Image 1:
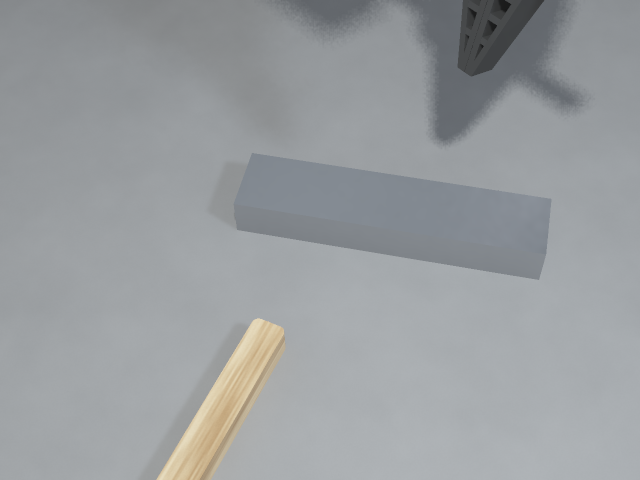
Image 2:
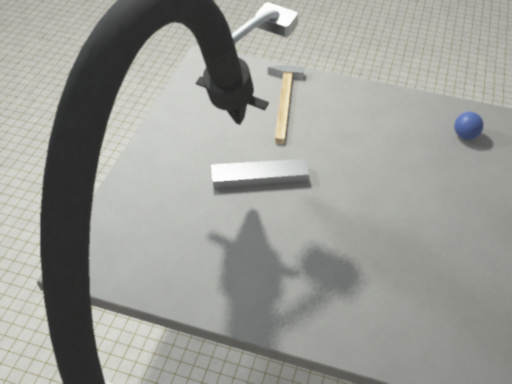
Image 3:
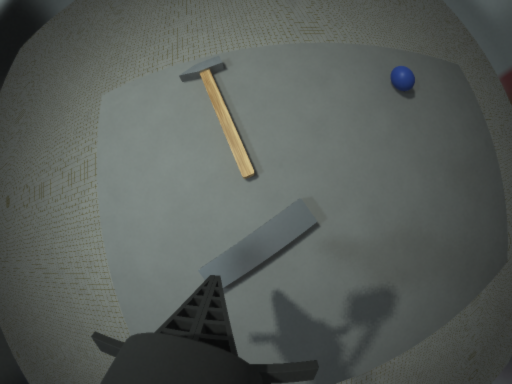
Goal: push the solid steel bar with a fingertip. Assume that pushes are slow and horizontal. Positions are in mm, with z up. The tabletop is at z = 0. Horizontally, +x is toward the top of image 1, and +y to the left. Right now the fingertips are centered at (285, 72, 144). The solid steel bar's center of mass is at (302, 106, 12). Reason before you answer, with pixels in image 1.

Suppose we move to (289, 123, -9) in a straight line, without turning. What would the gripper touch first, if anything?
Path of the gripper's tip: (474, 68) to (363, 254)
Height above the table: 144 mm to -9 mm
After 124 mm, a finger hits the solid steel bar at (390, 210).
Answer: The solid steel bar
